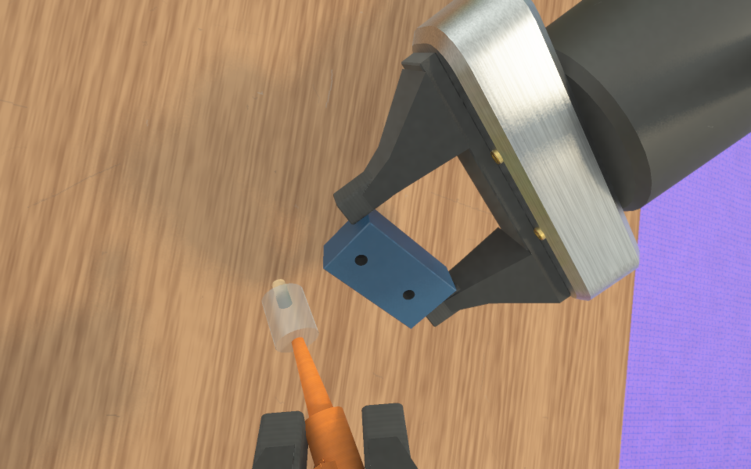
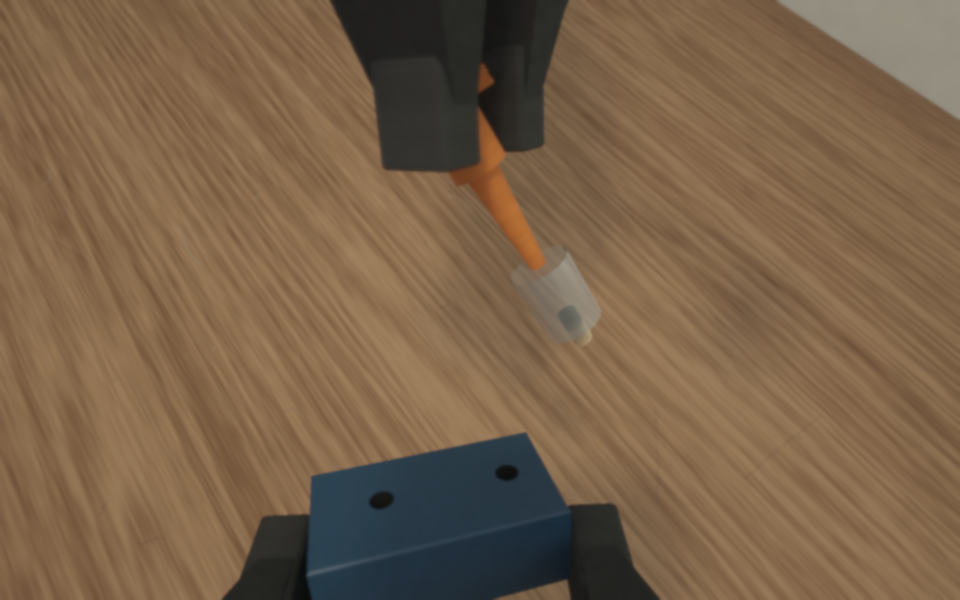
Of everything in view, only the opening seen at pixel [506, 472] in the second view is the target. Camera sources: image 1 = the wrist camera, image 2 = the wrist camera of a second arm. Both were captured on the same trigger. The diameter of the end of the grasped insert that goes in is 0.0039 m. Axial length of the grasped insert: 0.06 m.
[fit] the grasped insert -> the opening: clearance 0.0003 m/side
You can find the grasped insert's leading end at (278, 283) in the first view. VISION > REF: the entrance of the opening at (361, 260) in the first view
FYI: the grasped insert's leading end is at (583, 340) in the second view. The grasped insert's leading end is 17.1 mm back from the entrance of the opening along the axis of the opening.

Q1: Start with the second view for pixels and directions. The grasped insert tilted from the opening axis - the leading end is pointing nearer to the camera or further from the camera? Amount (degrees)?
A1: 8° further
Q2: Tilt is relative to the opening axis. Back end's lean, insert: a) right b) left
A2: b
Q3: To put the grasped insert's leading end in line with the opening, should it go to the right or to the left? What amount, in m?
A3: 0.0153 m left
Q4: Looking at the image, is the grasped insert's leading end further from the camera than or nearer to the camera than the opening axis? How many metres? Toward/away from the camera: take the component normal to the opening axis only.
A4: 0.0213 m further
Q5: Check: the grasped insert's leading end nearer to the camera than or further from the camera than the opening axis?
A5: further
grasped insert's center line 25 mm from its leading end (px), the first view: (303, 357)
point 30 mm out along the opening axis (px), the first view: (368, 316)
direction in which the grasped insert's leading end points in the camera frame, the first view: [-0.39, -0.73, 0.56]
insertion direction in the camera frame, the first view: [-0.10, -0.49, 0.87]
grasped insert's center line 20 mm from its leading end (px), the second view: (537, 264)
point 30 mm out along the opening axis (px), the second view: (500, 328)
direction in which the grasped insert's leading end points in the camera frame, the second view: [0.52, 0.76, 0.40]
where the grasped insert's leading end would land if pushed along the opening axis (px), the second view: (582, 409)
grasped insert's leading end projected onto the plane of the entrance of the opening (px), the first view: (283, 253)
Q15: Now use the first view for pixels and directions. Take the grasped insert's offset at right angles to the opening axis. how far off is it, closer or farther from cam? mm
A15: closer, 2.1 mm
